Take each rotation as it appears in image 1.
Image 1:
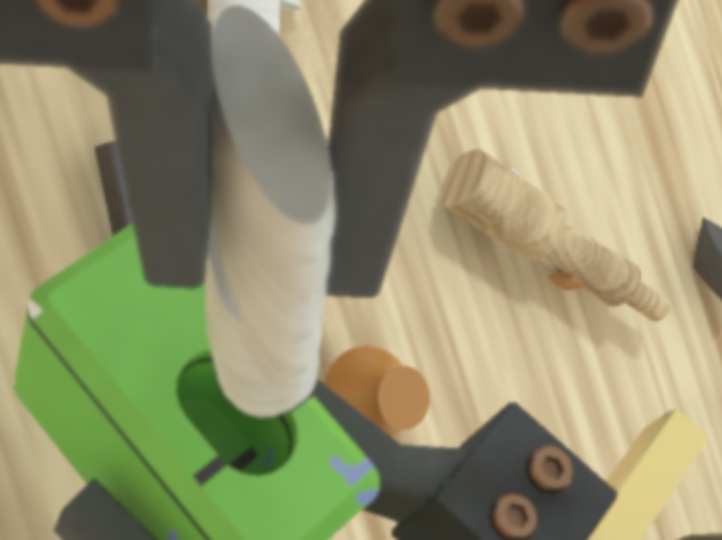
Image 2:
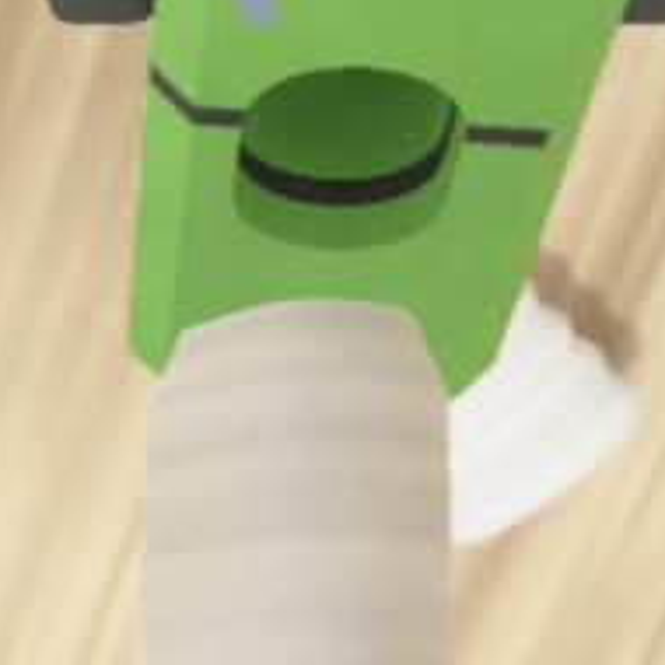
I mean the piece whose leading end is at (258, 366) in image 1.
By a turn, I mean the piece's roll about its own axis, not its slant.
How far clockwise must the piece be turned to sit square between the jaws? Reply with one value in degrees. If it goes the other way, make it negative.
17
